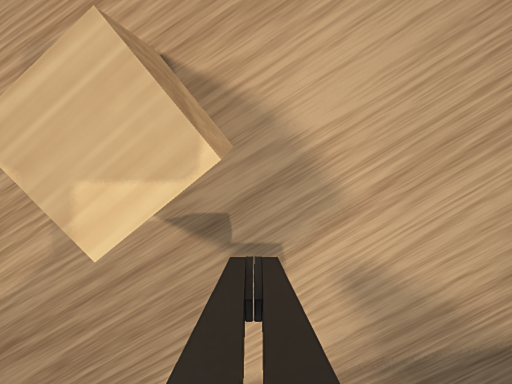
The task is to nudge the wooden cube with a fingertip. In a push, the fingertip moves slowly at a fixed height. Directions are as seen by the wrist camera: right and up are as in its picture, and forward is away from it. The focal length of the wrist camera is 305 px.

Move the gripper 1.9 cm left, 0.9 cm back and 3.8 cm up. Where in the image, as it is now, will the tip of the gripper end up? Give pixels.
(189, 147)

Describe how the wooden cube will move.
It slides, and turns counterclockwise by about 20° (seen from above).

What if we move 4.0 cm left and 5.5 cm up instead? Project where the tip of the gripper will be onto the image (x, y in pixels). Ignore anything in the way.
(131, 98)

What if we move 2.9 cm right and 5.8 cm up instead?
(343, 89)

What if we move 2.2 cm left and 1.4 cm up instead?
(186, 222)

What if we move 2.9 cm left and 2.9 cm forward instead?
(186, 250)

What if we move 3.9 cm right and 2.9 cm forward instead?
(346, 250)

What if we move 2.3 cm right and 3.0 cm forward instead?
(308, 249)

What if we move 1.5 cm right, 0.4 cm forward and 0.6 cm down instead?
(299, 282)
